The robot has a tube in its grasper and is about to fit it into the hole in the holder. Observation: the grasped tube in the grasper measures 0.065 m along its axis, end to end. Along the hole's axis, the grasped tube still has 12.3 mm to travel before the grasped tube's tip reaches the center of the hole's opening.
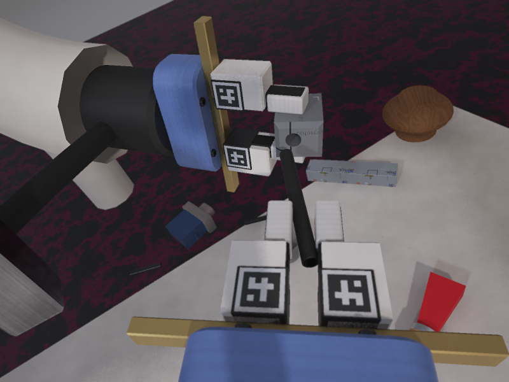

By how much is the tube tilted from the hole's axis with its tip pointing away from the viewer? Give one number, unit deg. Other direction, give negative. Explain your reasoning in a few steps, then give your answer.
Tip at [286, 154]
50 mm back along its center line: [303, 231]
If it were straight, that would be at [281, 231]
The difference has a component of 0.4 px toward the viewer
At about 1.7 px/mm, that's 0.4 / 1.7 = 0.2 mm
Its back end leans asin(0.2 / 50) = 0° that way
Answer: 0
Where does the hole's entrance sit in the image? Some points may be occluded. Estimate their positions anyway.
[293, 140]
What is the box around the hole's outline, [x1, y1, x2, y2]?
[285, 133, 301, 146]
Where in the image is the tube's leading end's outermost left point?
[279, 154]
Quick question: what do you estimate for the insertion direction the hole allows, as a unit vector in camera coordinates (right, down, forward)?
[0.10, -0.68, 0.73]
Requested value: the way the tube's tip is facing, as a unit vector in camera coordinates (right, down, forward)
[-0.07, -0.67, 0.74]
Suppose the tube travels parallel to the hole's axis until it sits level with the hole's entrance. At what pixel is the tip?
[286, 140]
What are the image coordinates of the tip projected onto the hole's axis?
[292, 154]
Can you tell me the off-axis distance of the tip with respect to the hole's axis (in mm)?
3.3 mm
